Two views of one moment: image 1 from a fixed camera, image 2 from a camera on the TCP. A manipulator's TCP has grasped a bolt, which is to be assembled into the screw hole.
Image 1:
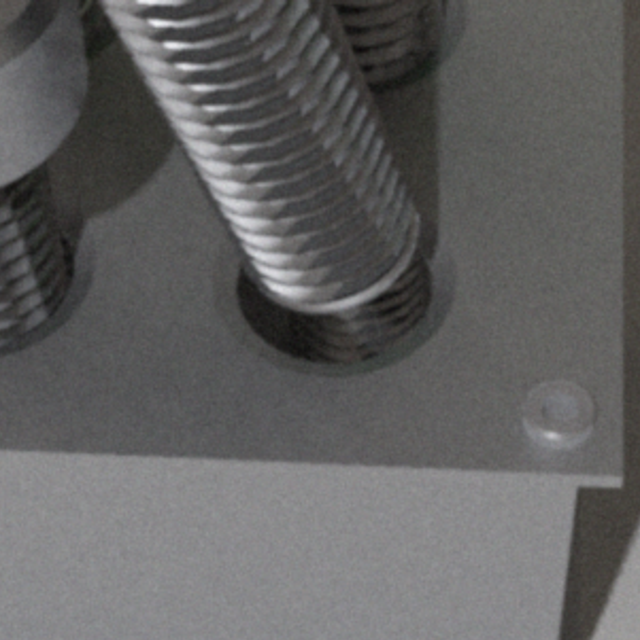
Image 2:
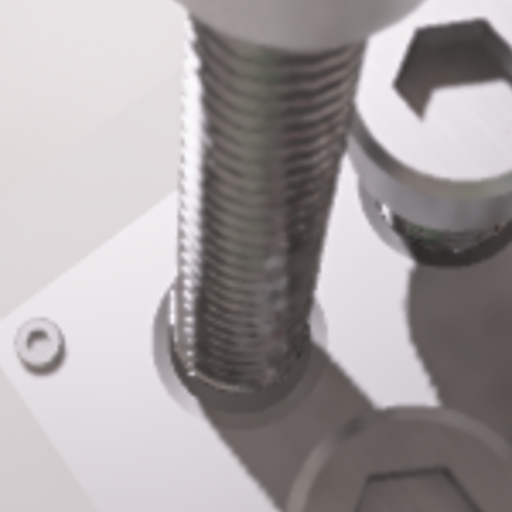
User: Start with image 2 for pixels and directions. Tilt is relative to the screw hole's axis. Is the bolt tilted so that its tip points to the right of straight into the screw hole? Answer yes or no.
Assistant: no

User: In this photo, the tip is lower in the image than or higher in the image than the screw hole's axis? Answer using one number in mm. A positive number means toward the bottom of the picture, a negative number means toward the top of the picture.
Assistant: 0.2

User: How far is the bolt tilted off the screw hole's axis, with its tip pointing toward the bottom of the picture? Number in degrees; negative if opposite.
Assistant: 12.3
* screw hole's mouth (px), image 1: (334, 277)
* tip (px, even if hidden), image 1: (332, 239)
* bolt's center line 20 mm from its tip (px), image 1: (268, 106)
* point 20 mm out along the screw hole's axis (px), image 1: (330, 129)
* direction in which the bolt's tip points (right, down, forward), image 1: [0.24, 0.44, 0.87]
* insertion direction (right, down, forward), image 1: [0.00, 0.53, 0.85]
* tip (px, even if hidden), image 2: (237, 332)
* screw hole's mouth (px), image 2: (239, 338)
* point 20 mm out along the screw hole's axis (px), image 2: (225, 303)
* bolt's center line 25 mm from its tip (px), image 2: (250, 235)
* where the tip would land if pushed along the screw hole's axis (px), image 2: (240, 340)
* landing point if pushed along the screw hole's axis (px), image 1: (333, 275)

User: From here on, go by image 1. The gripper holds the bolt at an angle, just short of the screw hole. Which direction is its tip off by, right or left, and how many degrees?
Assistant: Right, 14.0 degrees

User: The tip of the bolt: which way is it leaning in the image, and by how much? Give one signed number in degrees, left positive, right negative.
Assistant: -14.0°

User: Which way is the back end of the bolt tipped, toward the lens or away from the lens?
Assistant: Toward the lens
